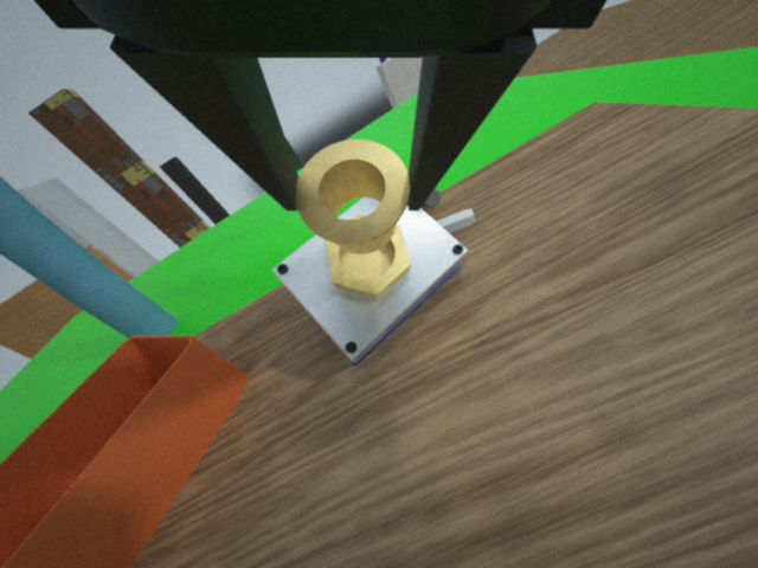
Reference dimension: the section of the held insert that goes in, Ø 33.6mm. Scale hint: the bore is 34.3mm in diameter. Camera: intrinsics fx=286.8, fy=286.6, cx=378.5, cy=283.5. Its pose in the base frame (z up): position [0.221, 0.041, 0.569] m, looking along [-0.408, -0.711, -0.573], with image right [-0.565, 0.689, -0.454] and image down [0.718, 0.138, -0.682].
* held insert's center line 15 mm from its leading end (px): [357, 205]
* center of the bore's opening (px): [367, 252]
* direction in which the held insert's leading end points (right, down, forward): [0.09, 0.25, 0.96]
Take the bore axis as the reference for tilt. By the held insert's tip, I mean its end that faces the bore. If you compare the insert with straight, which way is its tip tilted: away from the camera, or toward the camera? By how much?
Away from the camera, 2.9 degrees
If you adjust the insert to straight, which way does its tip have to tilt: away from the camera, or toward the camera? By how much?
Toward the camera, 2.9 degrees
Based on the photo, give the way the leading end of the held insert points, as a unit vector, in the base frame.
[-0.26, -0.59, -0.76]
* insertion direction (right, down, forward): [0.02, 0.31, 0.95]
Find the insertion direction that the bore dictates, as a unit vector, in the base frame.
[-0.18, -0.62, -0.77]
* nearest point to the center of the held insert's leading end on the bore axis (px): [362, 221]
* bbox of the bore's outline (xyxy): [338, 227, 395, 279]
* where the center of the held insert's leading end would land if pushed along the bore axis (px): [366, 252]
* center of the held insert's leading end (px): [362, 221]
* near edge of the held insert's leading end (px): [367, 253]
